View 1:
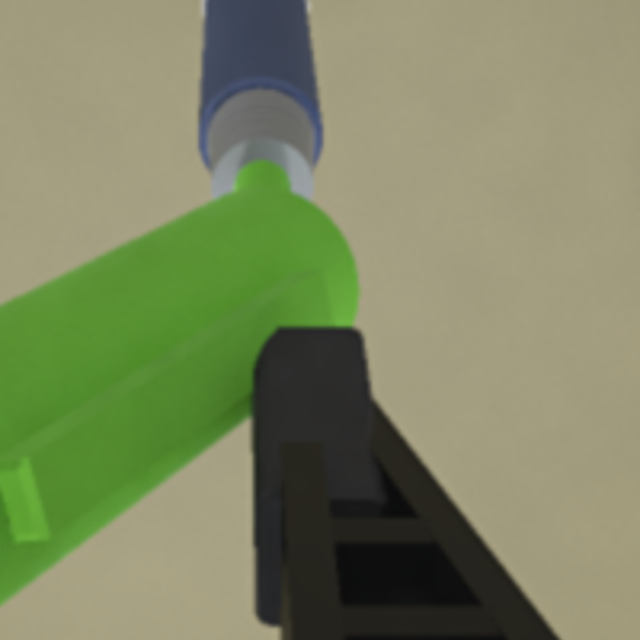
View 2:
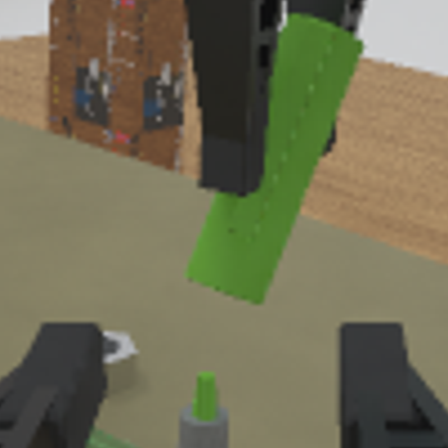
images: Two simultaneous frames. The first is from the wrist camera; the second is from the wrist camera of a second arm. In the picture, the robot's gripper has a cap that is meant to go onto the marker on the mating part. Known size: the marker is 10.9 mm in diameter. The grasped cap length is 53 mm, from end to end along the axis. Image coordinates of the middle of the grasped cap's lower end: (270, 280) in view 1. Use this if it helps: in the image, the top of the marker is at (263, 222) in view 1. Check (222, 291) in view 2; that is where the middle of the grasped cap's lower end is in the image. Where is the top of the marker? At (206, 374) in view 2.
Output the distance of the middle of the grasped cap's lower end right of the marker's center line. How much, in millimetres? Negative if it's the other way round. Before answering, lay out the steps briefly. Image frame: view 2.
Leading end at (222, 291), marker at (206, 374)
Gap along the axis ≈ 18.6 mm
Pushed straight on, it lands at (217, 378)
Its miss has a component of 10.9 px right
Scale that way ≈ 5.09 px/mm
Offset = 10.9 / 5.09 = 2.1 mm
Answer: +2.1
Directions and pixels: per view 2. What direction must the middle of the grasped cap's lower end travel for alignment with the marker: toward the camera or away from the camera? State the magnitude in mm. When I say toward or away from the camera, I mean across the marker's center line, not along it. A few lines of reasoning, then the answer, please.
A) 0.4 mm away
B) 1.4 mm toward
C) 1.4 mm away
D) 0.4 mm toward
View 2: leading end at (222, 291), marker at (206, 374)
View 1: leading end at (270, 280), marker at (263, 222)
Let g be the gap along the axis, d the offset away from view 2's camera, and s the offset to the right in view 2
s ≈ 2.1 mm
In view 2 it looks 15.8 mm out along the axis: 0.89 g + 0.46 d = 15.8
In view 1 it looks 0.4 mm across the axis (right is positive): -0.91 d - 0.41 s = 0.4
Solving: g = 18.5 mm, d = -1.4 mm
Answer: C
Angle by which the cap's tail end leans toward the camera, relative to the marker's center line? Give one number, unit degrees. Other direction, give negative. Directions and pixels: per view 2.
-20
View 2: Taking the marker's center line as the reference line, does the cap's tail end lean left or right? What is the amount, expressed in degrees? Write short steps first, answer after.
Leading end at (222, 291)
50 mm back along its center line: (319, 46)
If it were straight, that would be at (241, 25)
The difference has a component of 83.6 px right
At about 5.52 px/mm, that's 83.6 / 5.52 = 15.1 mm
Its tail end leans asin(15.1 / 50) = 18° that way, so its leading end points left
Answer: 18° right
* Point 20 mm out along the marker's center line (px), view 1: (267, 315)
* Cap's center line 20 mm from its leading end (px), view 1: (155, 351)
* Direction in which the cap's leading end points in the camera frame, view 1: [0.43, -0.31, 0.85]
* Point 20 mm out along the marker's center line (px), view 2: (212, 280)
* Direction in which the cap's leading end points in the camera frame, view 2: [-0.36, 0.93, 0.06]
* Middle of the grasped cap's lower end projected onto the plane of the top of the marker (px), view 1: (267, 196)
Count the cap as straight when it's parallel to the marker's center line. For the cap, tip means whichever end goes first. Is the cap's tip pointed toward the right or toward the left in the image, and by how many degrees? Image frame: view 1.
Toward the right, 25°
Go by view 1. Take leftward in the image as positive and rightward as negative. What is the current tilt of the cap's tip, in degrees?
-25°
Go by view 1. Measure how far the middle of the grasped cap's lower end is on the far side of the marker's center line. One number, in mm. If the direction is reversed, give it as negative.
-2.5
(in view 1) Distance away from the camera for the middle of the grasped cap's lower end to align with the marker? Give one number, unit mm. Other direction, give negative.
+2.5
